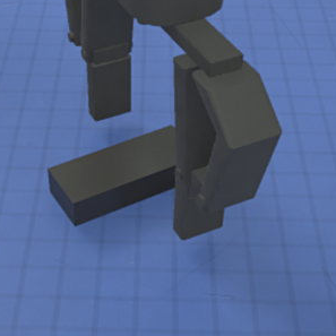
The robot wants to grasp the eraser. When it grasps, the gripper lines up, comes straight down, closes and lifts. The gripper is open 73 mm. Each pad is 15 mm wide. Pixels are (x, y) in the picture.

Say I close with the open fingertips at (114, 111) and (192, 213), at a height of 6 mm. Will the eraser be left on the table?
No
